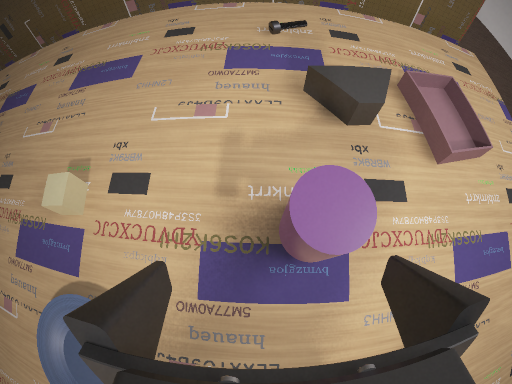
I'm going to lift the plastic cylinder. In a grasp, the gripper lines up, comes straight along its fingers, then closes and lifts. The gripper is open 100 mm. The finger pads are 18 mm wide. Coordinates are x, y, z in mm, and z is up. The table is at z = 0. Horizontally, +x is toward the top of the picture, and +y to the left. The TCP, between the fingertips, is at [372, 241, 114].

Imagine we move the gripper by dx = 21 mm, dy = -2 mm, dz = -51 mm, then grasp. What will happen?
A finger hits the plastic cylinder on the way in.
